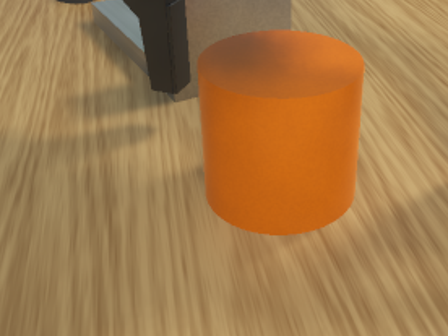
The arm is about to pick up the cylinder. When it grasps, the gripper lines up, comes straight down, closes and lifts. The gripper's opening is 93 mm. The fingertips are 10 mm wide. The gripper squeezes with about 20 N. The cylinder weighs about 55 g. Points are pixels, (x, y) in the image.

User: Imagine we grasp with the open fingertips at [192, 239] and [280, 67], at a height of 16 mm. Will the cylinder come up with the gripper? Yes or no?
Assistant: Yes
